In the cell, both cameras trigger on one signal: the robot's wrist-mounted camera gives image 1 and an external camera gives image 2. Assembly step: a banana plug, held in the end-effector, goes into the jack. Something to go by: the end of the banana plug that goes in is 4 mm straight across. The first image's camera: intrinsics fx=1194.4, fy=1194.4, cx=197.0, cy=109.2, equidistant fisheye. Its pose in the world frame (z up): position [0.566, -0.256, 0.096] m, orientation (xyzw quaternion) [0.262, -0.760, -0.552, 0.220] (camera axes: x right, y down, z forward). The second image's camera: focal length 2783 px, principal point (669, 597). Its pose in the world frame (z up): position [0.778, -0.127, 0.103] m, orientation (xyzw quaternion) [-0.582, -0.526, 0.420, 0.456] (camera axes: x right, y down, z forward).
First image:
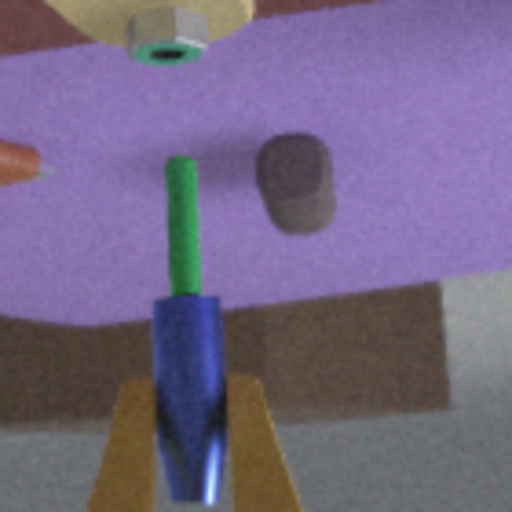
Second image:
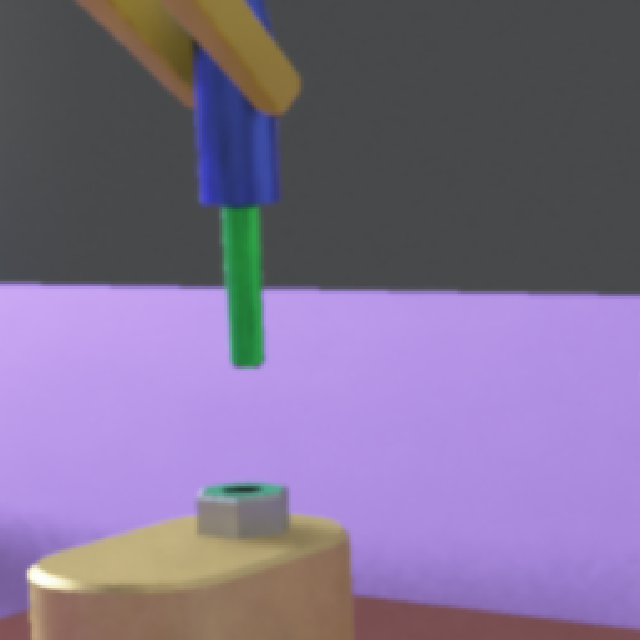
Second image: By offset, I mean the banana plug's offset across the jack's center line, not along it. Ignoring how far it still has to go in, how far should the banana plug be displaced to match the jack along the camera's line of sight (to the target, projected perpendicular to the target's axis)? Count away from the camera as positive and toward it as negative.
-2.2 mm
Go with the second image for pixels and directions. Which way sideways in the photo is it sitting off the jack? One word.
right
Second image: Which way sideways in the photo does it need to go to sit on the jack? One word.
left
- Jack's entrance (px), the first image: (167, 54)
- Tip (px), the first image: (180, 158)
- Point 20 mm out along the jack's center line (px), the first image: (173, 208)
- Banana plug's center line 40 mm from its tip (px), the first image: (194, 479)
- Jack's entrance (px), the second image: (242, 489)
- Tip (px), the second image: (247, 367)
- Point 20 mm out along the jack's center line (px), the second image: (233, 307)
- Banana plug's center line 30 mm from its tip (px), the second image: (235, 88)
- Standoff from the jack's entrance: 13.2 mm
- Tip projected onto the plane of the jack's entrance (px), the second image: (253, 485)
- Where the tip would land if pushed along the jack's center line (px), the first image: (175, 59)
